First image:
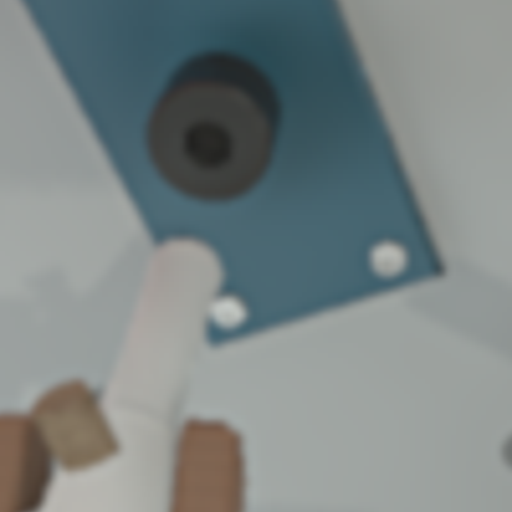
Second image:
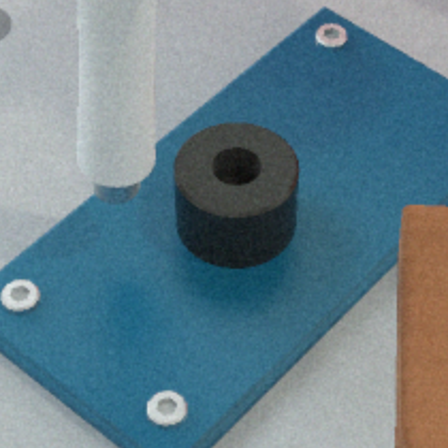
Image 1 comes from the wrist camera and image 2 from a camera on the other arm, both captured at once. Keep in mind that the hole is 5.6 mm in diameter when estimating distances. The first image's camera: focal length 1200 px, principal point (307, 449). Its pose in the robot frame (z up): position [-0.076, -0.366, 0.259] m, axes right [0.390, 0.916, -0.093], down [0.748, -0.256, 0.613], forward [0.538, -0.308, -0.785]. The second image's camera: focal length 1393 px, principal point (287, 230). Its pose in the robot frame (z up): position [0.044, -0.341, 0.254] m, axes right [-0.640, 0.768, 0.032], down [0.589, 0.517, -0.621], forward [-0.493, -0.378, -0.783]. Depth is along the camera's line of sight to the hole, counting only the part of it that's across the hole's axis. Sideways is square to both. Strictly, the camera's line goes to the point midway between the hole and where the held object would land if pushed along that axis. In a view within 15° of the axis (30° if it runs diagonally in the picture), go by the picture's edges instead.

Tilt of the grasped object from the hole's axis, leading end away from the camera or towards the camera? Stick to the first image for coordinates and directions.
Away
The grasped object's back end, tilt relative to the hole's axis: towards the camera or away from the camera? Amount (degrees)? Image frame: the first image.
4° towards
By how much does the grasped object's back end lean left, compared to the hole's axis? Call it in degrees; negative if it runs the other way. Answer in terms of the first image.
-1
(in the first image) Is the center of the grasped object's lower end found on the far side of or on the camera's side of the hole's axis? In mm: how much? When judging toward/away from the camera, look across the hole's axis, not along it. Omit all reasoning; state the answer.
13.4 mm to the far side
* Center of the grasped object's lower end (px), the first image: (191, 254)
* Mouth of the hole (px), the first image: (208, 145)
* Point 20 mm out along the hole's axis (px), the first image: (175, 231)
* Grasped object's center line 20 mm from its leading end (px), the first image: (164, 338)
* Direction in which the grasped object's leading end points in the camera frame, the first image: [0.06, -0.57, 0.82]
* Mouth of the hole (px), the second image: (236, 166)
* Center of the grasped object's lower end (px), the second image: (115, 187)
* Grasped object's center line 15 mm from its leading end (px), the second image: (116, 92)
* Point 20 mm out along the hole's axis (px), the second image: (237, 35)
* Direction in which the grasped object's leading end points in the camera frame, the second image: [-0.10, 0.61, 0.78]
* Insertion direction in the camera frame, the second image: [-0.03, 0.62, 0.78]
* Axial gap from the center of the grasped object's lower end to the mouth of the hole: 0.4 mm
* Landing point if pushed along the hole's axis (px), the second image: (116, 189)
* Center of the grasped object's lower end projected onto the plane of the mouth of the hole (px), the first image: (191, 252)
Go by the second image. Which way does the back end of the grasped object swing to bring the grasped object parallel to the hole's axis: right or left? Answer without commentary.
Left
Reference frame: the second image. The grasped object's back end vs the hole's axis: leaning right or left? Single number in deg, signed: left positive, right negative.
-4
